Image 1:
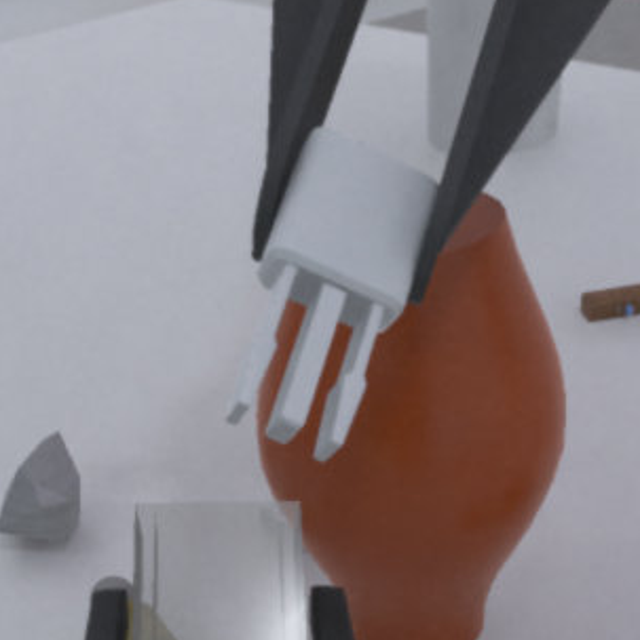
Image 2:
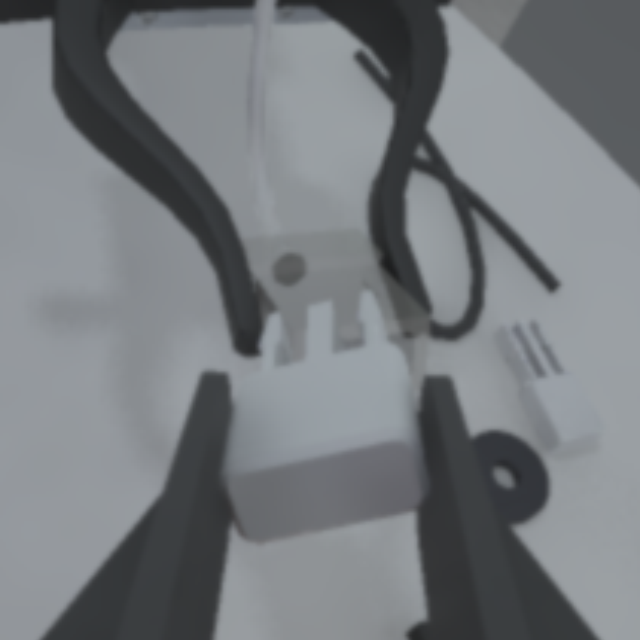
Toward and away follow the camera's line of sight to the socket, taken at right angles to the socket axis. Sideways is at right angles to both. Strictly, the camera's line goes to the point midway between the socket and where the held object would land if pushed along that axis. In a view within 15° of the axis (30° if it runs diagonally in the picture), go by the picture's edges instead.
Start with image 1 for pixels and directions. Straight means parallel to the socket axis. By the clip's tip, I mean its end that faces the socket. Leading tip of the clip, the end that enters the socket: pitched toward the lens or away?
Away
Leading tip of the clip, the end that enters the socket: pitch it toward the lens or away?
Toward the lens
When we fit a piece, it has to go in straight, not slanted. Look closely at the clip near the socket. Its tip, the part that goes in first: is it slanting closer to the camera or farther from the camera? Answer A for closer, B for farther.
B
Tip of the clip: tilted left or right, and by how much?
Left by 19°
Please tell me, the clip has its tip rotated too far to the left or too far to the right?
Too far to the left.
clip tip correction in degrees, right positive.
19
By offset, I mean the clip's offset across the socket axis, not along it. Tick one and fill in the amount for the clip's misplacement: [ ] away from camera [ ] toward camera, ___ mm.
Toward camera, 10.7 mm
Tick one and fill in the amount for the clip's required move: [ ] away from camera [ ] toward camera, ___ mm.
Away from camera, 10.7 mm
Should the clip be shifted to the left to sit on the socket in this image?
Yes
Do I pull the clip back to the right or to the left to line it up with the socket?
left
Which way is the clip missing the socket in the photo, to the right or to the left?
It's missing it to the right.
